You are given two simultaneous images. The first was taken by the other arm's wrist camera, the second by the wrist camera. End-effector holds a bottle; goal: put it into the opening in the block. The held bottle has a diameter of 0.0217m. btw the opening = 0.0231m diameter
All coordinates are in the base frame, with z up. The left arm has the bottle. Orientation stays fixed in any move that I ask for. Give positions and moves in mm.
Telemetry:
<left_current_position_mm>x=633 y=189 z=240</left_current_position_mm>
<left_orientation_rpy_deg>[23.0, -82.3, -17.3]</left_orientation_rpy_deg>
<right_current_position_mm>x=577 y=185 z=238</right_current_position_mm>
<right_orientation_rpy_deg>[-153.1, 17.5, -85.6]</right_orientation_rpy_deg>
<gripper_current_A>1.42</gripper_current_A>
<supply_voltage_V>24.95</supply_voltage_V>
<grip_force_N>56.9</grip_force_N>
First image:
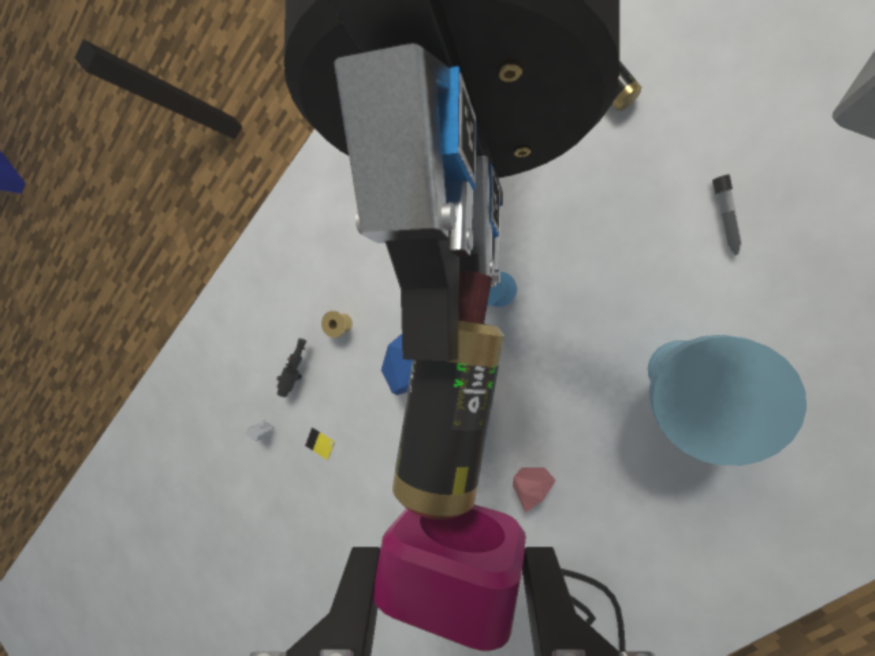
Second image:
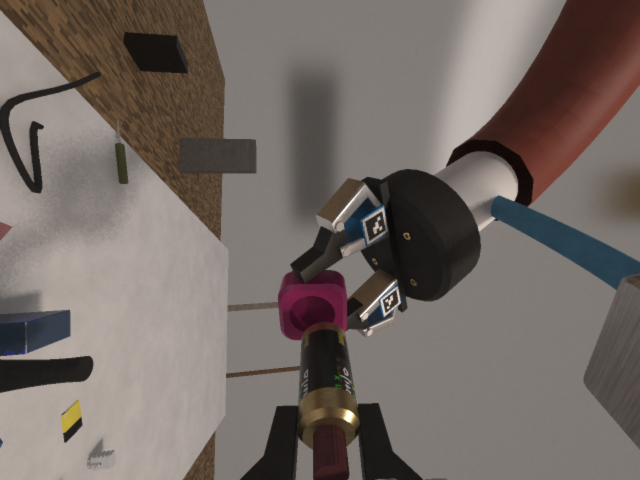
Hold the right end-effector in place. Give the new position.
x=577 y=185 z=238
